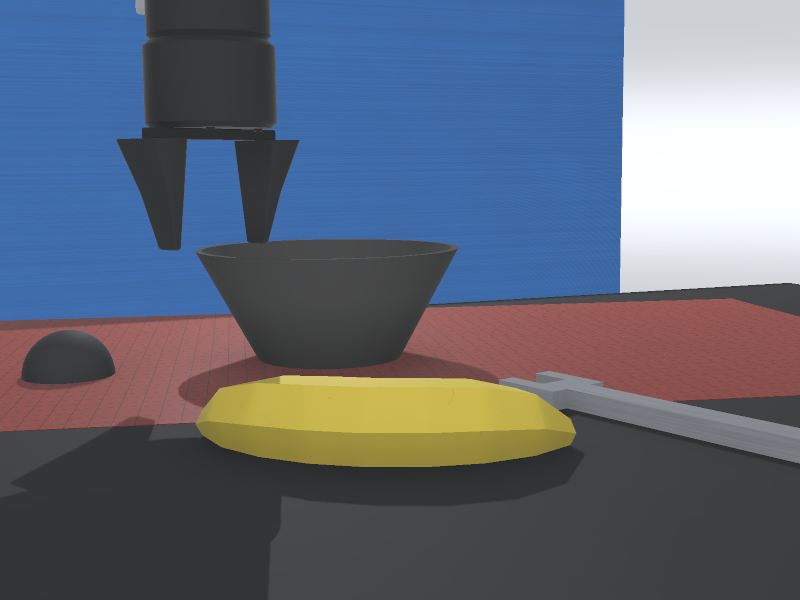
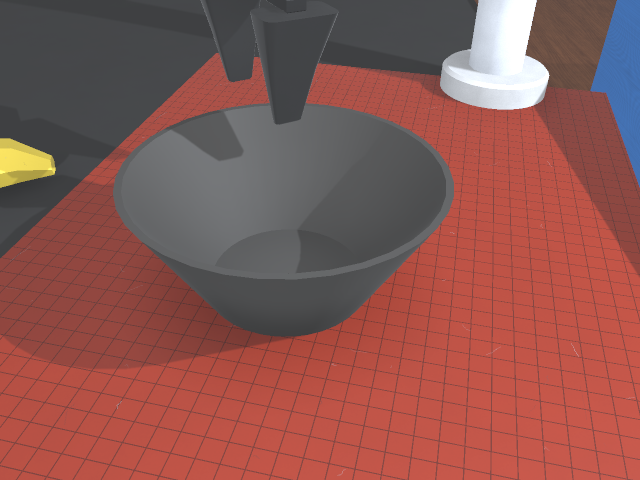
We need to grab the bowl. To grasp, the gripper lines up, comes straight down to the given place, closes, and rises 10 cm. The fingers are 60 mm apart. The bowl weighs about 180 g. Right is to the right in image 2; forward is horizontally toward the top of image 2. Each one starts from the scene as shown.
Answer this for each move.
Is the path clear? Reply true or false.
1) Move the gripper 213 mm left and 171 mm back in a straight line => true
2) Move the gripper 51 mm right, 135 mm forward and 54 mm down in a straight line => false
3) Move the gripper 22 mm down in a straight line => true
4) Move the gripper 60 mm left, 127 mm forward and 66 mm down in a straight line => false
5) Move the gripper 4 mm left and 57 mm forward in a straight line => true
